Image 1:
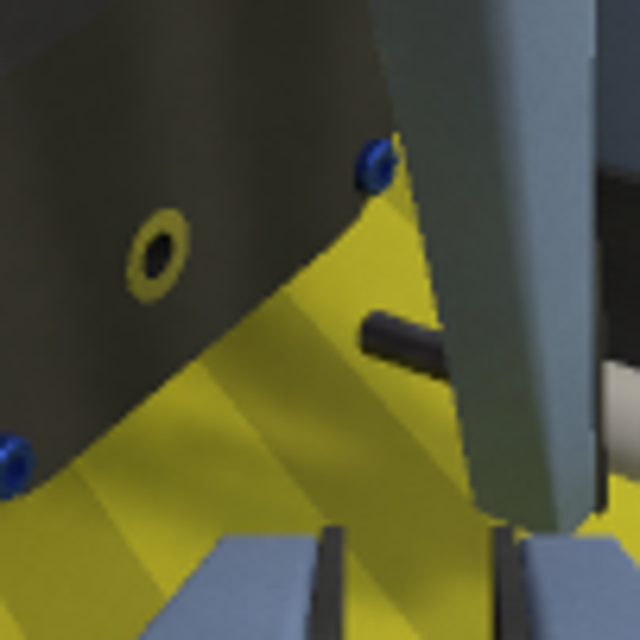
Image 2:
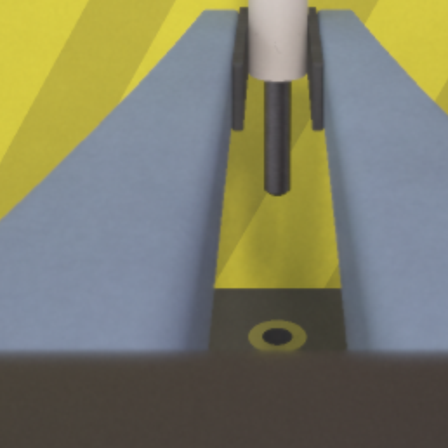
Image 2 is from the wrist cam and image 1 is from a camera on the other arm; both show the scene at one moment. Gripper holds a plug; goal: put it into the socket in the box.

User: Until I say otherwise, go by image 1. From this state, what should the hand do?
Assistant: It's lined up and straight, so slide it straight in.
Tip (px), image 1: [366, 330]
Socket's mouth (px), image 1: [157, 255]
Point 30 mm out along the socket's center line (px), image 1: [442, 355]
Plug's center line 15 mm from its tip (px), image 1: [516, 384]
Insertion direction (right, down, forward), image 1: [-0.84, -0.26, 0.48]
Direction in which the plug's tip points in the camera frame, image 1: [-0.83, -0.27, 0.48]
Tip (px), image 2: [277, 191]
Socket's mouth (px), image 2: [277, 336]
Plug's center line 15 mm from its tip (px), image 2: [277, 92]
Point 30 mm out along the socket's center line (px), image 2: [277, 141]
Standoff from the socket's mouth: 22 mm
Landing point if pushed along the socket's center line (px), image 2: [277, 336]
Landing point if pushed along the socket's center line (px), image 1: [158, 256]

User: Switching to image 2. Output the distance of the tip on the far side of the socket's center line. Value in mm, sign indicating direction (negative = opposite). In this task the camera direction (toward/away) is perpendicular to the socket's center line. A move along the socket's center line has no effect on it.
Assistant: 0

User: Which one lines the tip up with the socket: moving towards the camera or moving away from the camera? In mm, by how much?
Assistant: 0 mm
